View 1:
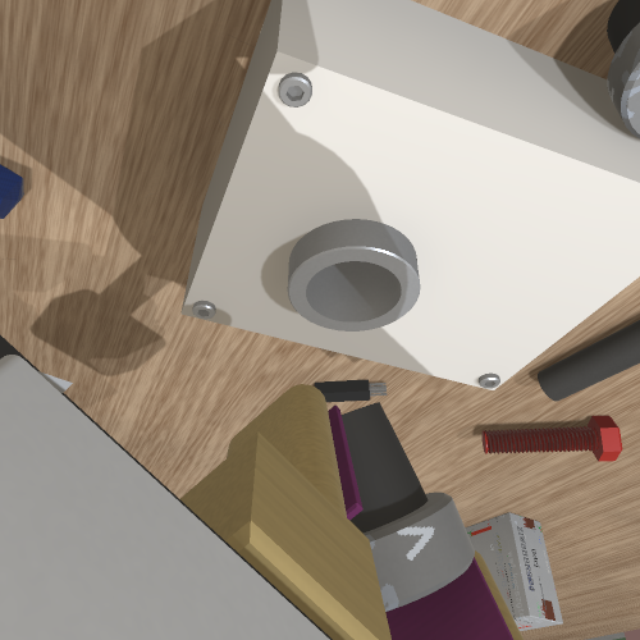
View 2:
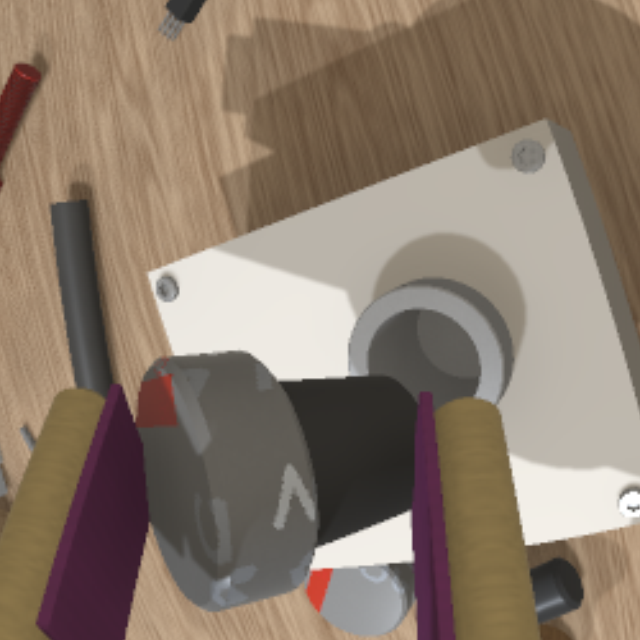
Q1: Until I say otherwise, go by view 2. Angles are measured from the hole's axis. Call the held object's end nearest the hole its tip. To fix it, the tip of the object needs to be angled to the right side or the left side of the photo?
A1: It needs to be angled to the left side.
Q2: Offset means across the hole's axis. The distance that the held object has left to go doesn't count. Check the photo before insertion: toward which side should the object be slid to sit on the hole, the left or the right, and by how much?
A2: The left, 7.1 mm
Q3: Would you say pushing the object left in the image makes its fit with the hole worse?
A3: No
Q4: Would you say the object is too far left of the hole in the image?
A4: No
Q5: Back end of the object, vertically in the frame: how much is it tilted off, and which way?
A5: 2°, up
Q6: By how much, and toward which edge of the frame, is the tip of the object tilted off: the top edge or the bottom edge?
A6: 2° toward the bottom edge
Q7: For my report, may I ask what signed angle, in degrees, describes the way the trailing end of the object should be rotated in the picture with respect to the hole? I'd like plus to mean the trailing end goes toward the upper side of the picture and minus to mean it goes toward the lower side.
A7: -2°
